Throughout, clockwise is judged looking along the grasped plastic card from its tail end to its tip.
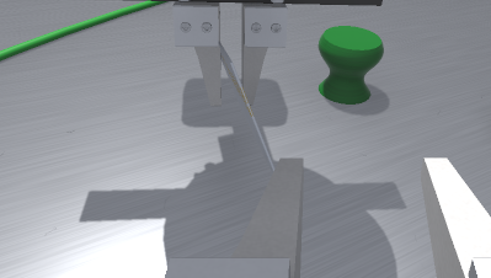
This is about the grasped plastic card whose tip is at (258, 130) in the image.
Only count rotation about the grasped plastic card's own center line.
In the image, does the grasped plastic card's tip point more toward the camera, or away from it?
toward

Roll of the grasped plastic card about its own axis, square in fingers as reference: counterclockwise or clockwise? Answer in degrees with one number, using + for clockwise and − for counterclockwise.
20
